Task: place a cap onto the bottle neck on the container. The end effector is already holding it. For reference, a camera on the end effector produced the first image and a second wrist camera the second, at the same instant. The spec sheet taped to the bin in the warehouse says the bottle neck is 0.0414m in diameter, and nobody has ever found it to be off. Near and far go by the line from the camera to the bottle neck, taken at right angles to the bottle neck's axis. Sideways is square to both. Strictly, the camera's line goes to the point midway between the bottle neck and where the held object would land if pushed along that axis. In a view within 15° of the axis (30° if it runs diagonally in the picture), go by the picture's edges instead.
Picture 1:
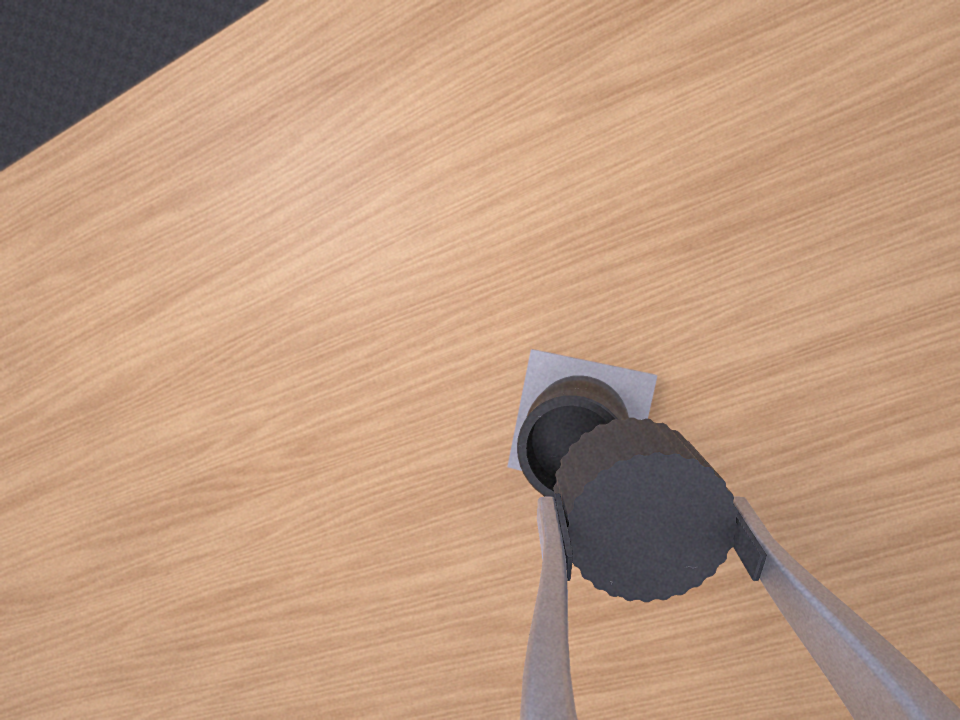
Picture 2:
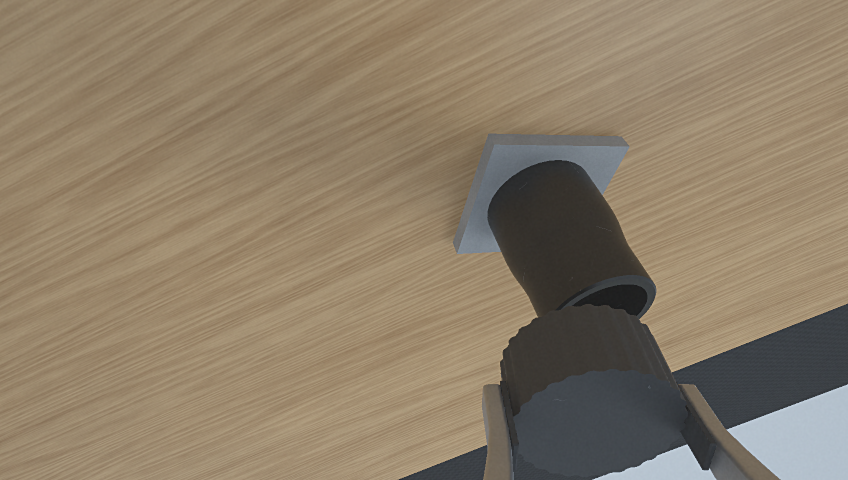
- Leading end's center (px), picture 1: (627, 486)
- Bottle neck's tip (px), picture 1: (571, 451)
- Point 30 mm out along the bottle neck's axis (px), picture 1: (565, 473)
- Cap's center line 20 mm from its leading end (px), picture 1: (646, 521)
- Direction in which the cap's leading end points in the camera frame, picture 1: [0.00, -0.27, 0.96]
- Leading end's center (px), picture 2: (576, 361)
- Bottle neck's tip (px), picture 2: (601, 314)
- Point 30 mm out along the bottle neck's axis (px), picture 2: (645, 391)
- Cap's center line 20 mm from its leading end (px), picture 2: (593, 414)
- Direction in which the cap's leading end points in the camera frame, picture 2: [0.00, -0.57, 0.82]
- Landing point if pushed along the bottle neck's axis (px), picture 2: (554, 315)
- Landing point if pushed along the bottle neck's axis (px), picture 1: (625, 471)

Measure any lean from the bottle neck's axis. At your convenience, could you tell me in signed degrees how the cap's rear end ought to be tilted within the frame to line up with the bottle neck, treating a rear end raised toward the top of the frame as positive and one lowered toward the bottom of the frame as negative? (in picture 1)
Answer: +13°

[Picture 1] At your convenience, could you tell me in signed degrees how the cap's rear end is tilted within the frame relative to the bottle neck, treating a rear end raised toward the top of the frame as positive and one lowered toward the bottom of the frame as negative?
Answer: -13°

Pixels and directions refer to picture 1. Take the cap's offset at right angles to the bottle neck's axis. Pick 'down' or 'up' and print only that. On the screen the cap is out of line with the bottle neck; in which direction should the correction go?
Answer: up

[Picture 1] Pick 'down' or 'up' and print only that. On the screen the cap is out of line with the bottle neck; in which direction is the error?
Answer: down

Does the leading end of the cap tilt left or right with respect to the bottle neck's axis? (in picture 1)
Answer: Left

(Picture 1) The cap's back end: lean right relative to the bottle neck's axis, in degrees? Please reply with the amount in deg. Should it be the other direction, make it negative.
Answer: 13

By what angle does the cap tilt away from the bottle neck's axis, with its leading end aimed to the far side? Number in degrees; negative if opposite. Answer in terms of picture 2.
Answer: 18

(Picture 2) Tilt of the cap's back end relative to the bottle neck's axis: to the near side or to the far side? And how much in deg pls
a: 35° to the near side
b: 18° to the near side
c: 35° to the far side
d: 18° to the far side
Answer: b
